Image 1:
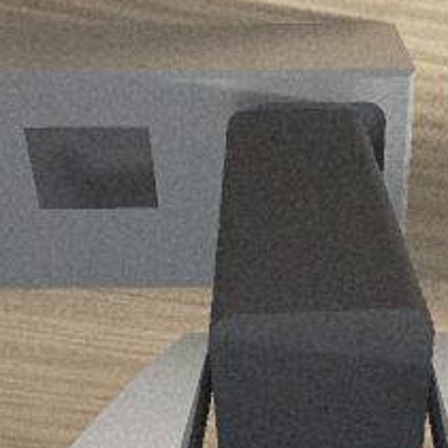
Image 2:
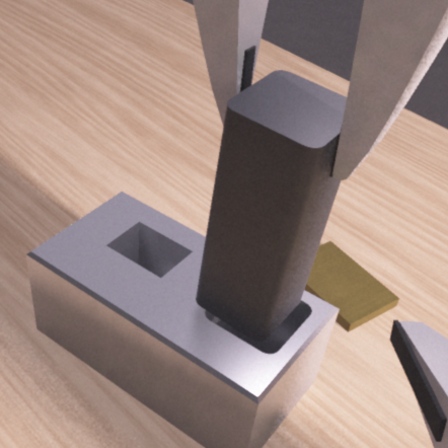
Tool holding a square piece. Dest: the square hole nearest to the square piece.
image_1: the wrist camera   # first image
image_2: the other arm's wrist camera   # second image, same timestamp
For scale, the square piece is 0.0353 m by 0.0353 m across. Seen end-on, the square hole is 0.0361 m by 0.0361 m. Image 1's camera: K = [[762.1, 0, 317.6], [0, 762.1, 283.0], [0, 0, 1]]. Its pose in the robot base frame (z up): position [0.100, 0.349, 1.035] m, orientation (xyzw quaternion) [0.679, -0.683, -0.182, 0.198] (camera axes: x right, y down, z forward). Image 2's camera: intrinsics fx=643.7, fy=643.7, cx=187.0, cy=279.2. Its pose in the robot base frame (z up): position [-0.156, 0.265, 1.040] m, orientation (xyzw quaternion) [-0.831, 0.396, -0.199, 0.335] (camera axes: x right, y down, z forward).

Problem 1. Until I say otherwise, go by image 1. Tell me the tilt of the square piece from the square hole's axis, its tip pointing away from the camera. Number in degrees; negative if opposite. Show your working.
If it were straight, the square piece would be seen about 23° from end-on
It's seen about 24° from end-on
Its tail end leans 24 - 23 = 1° farther from the camera, so its tip points closer to the camera
=> -1
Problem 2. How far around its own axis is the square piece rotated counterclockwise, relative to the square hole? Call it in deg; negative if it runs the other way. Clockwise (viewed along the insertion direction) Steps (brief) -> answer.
Across its tip, its midline runs from (230, 175) to (361, 171)
Matched to the square hole, that would run from (230, 175) to (361, 171)
So it's rolled about 0°
=> 0
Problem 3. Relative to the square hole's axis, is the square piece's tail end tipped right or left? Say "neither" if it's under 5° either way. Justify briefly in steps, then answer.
Tip at (296, 173)
50 mm back along its center line: (306, 267)
If it were straight, that would be at (295, 266)
The difference has a component of 11.0 px right
At about 4.72 px/mm, that's 11.0 / 4.72 = 2.3 mm
Its tail end leans asin(2.3 / 50) = 3° that way, so its tip points left
=> neither
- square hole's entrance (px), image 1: (317, 167)
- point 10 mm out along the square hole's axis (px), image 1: (318, 181)
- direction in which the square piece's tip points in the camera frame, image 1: [-0.07, -0.52, 0.85]
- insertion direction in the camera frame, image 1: [-0.02, -0.52, 0.86]
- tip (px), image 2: (248, 298)
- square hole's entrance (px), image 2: (258, 311)
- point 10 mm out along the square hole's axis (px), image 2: (262, 295)
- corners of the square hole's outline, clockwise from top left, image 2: (199, 314), (247, 270), (316, 308), (272, 358)
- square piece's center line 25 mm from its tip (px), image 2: (259, 257)
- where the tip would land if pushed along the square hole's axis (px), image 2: (247, 305)
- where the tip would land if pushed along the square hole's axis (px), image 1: (296, 167)
